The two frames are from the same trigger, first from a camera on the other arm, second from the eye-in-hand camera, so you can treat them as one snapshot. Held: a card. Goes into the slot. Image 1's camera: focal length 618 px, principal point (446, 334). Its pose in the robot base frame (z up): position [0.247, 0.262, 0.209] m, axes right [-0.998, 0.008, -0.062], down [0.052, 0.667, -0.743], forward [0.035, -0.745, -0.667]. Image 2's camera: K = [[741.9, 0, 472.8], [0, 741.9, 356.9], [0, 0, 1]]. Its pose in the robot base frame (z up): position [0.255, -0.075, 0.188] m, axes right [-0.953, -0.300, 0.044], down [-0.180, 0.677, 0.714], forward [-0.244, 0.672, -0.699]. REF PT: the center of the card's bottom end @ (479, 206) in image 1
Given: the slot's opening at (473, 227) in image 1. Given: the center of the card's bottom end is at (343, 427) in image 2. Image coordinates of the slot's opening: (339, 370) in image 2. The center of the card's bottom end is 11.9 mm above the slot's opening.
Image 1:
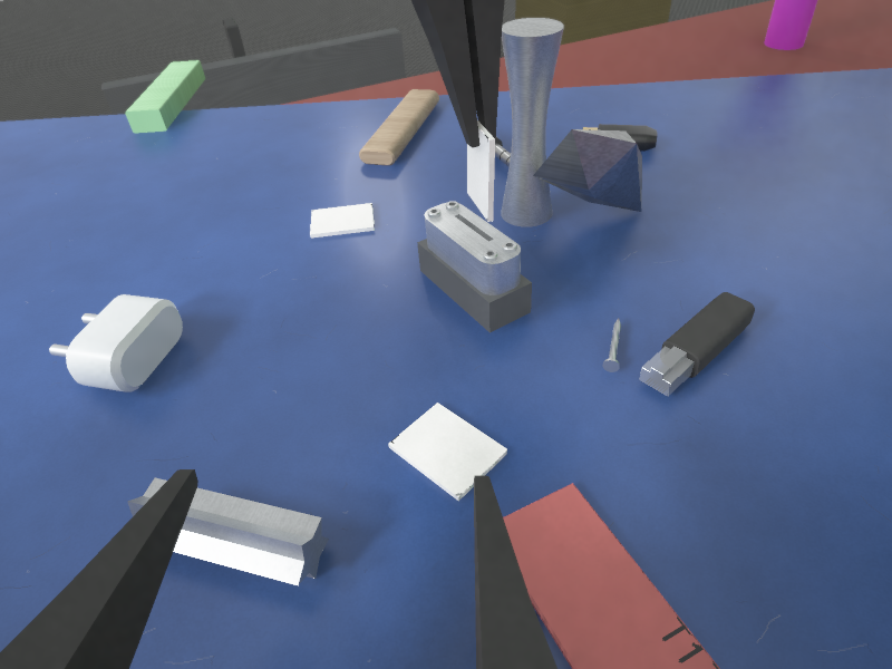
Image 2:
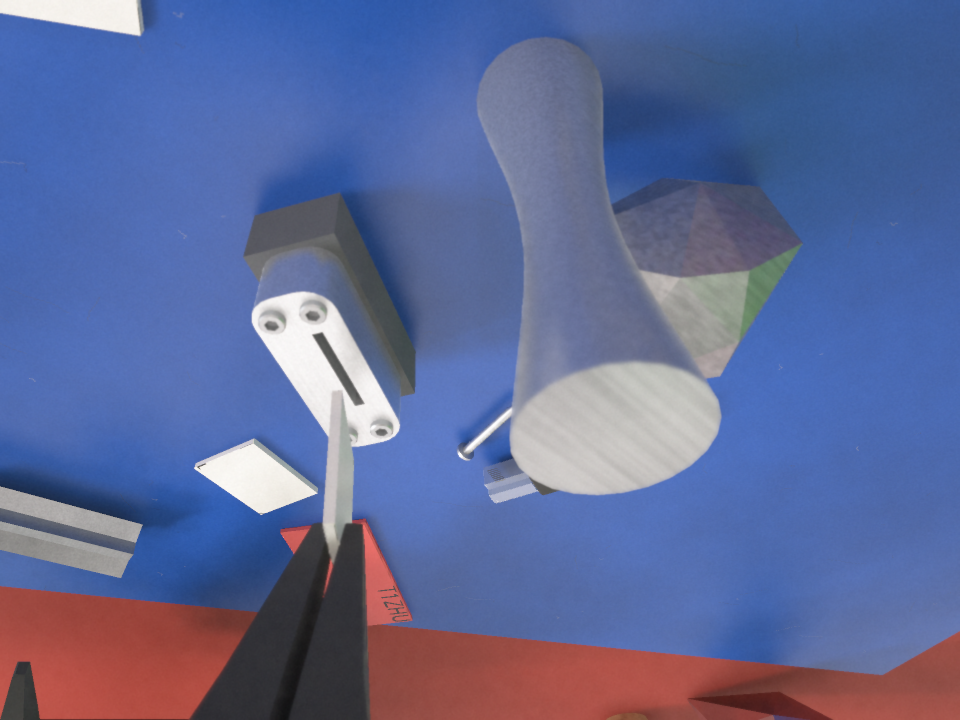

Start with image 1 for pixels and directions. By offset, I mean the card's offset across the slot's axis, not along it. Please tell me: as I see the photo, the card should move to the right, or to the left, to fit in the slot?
To the left
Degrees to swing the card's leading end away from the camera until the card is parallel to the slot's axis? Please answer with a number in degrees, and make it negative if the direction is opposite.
1.3
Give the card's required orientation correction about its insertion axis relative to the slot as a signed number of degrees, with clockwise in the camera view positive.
-16.2°
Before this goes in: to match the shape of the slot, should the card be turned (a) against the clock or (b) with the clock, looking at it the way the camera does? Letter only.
a
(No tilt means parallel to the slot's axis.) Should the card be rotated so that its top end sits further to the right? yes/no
no
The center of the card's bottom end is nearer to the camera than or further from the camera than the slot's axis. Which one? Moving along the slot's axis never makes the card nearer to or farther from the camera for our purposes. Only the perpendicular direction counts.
nearer
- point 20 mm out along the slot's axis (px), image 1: (471, 182)
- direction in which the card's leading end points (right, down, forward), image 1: [0.03, 0.76, 0.65]
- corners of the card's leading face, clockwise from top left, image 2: (331, 389), (342, 389), (354, 460), (344, 461)
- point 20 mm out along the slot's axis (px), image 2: (331, 442)
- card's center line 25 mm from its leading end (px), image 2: (338, 527)
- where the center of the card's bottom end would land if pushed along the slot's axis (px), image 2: (347, 386)
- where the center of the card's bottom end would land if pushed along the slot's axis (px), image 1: (480, 232)
